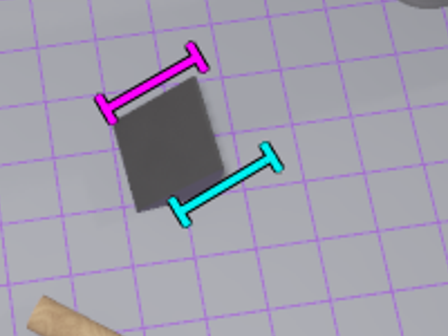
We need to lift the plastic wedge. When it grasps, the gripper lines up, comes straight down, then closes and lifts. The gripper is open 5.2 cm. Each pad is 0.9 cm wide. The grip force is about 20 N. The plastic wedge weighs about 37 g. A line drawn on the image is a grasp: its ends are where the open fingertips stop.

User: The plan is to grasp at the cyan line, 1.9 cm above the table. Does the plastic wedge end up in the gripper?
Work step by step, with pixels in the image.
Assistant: Open fingertips: (179, 212) and (271, 157)
Way in: clear.
The fingers overlap it by 2.0 cm from their tips.
They meet a corner or a slope.
That's too steep for friction to hold.
Answer: No
